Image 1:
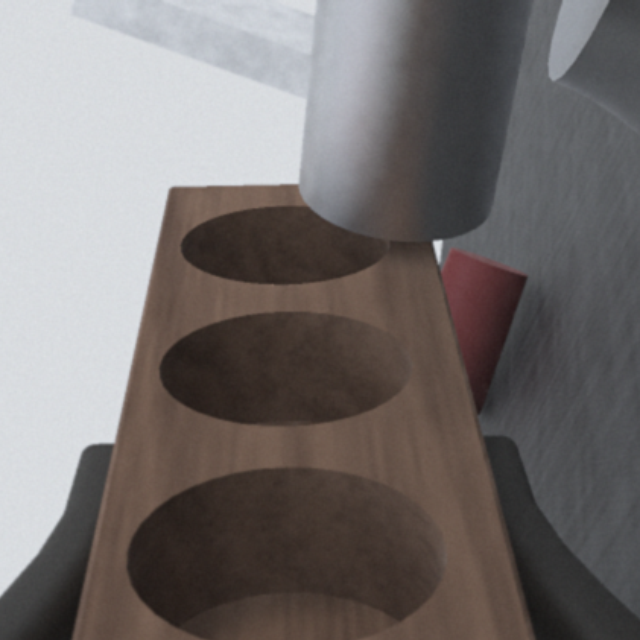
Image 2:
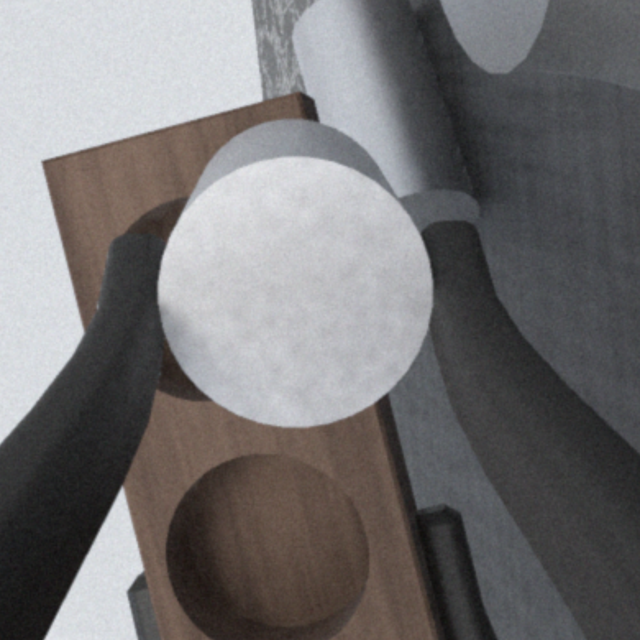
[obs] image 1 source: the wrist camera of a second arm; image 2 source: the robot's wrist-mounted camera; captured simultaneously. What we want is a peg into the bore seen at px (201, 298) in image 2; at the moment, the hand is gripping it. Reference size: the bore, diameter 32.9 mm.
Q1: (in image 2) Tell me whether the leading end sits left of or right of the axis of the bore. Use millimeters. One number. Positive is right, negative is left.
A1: 15

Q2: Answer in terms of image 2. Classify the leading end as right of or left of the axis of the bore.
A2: right

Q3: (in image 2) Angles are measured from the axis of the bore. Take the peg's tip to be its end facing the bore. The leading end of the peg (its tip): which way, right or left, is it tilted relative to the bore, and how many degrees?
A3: Left, 8°

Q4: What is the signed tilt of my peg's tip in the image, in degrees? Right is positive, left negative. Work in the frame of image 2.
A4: -8°

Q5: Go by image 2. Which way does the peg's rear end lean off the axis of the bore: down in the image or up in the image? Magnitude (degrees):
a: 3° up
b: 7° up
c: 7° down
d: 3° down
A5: c

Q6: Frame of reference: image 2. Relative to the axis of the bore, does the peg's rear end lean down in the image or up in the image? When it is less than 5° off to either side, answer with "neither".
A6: down

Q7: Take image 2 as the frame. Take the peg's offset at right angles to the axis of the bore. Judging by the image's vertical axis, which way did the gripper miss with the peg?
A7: Up
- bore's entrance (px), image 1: (285, 242)
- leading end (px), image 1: (395, 191)
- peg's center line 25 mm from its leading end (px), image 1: (417, 42)
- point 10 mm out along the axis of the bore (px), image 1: (283, 181)
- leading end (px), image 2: (292, 220)
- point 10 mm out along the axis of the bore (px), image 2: (189, 303)
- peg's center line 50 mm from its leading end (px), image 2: (294, 278)
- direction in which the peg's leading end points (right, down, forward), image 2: [0.01, -0.16, 0.99]
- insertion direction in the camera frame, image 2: [0.15, -0.04, 0.99]
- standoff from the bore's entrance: 5 mm
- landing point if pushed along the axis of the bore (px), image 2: (296, 220)
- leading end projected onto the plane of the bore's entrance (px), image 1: (394, 221)

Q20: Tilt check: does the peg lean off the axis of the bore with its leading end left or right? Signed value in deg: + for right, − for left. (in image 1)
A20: -6

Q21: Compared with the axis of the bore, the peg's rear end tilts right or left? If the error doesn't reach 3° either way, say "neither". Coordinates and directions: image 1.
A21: right

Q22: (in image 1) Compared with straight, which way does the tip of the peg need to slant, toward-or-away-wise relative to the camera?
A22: Toward the camera
